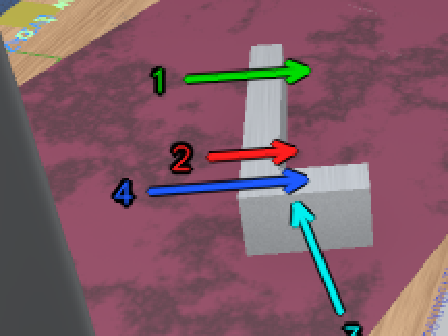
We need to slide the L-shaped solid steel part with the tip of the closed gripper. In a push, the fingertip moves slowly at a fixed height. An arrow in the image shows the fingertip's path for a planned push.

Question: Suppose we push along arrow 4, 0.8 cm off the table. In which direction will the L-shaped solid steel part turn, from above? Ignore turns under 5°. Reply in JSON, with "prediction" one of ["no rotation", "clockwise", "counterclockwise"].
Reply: {"prediction": "counterclockwise"}
